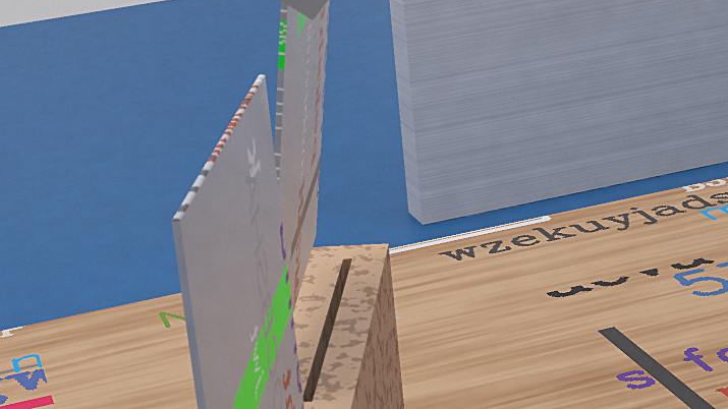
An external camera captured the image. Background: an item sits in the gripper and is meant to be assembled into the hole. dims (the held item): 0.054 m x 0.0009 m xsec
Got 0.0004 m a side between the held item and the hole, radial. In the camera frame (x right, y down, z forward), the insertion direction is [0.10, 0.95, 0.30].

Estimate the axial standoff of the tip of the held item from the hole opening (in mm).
3.1 mm
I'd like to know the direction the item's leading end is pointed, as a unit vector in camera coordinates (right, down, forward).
[-0.06, 0.92, 0.39]
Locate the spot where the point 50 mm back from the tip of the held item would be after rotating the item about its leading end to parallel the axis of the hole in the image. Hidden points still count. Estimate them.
(256,11)
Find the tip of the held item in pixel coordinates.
(291,308)
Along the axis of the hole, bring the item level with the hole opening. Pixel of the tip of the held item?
(293,326)
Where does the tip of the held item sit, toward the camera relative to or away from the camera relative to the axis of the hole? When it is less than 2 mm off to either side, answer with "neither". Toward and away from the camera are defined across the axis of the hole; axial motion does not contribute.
neither
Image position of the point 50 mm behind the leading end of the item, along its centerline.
(307,18)
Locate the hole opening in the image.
(329,323)
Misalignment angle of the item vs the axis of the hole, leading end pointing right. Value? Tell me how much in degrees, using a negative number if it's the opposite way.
-9
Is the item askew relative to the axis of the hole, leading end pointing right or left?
Left
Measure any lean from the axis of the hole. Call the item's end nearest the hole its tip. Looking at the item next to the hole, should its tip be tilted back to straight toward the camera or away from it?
Its tip should be tilted back toward the camera.
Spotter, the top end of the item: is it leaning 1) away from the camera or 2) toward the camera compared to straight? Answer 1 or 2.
2
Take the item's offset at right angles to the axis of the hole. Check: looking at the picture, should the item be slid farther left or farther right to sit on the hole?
Farther right
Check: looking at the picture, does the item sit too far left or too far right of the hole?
Too far left
